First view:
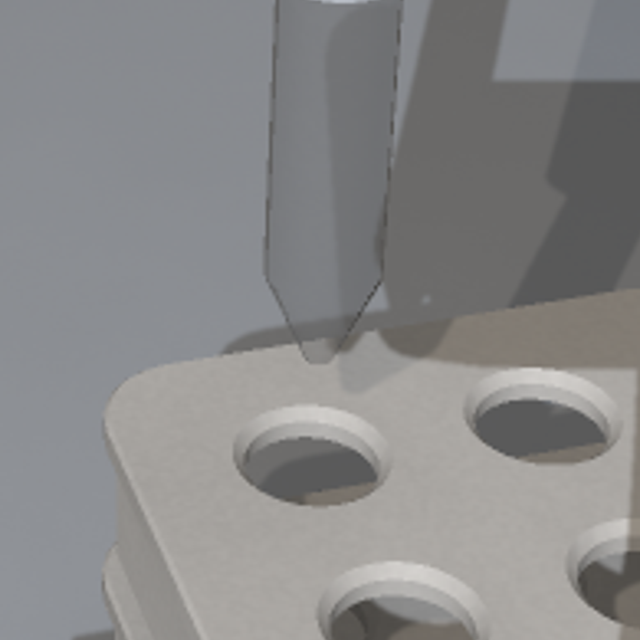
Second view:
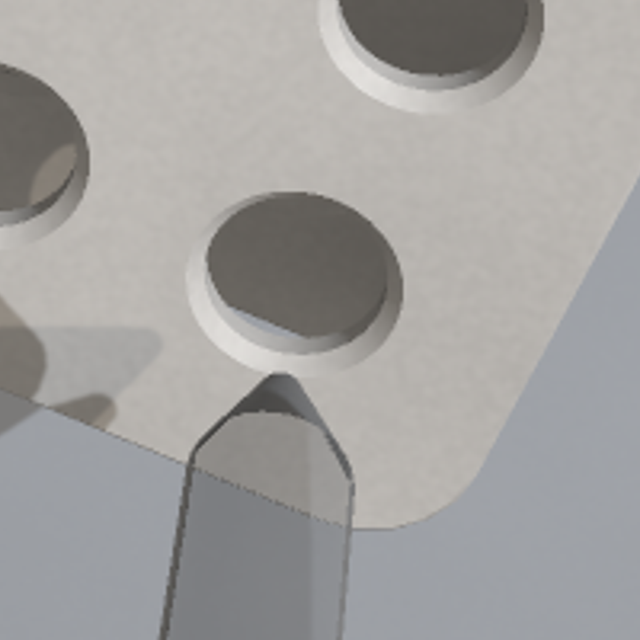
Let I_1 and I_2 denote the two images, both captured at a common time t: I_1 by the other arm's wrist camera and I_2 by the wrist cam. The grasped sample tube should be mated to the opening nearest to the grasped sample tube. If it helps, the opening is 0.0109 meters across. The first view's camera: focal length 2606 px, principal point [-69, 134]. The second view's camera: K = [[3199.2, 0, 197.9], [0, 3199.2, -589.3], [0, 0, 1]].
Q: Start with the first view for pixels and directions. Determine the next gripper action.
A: It's lined up and straight, so guide it straight in.
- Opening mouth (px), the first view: [312, 454]
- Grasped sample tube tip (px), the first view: [318, 356]
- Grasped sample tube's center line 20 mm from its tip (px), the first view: [330, 141]
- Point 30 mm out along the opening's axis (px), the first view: [332, 140]
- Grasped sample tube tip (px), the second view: [281, 389]
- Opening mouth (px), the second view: [294, 285]
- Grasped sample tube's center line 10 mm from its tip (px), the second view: [267, 505]
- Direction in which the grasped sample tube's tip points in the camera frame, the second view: [0.10, -0.33, 0.94]
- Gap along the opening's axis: 9.9 mm
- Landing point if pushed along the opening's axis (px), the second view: [294, 286]
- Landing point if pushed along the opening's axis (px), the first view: [312, 454]
